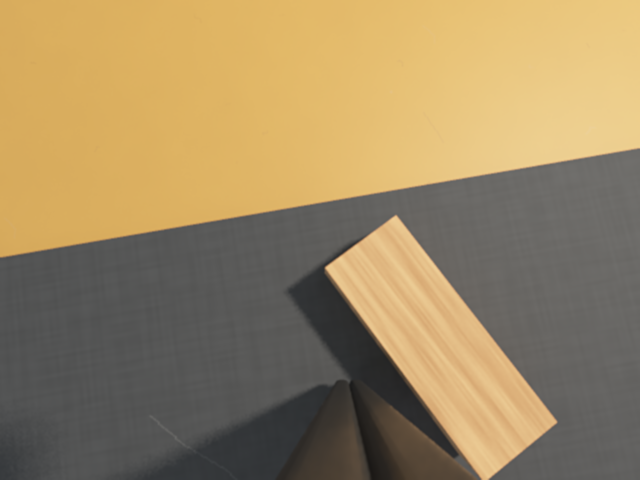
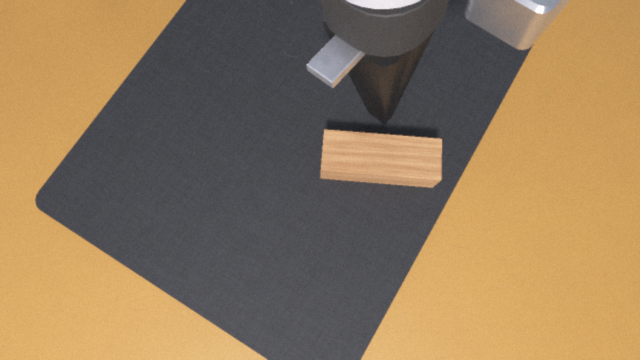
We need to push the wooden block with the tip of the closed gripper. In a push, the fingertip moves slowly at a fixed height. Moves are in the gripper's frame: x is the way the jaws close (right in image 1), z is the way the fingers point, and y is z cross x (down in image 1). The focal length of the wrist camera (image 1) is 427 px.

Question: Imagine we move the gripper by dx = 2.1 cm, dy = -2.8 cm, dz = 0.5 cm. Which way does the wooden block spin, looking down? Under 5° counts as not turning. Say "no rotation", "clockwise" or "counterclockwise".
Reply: clockwise

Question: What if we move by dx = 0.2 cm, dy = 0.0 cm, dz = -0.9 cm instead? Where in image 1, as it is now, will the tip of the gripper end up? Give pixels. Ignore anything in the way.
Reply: [356, 410]

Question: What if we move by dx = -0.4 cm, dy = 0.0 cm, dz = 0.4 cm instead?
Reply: [336, 396]
